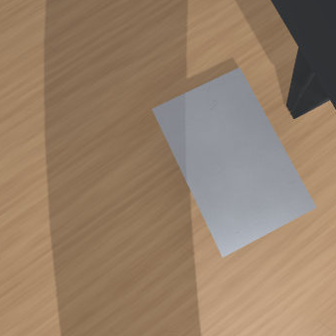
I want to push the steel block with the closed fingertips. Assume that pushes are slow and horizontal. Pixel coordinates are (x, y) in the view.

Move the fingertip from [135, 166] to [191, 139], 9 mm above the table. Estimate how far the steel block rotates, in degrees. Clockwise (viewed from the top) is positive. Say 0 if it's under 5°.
12
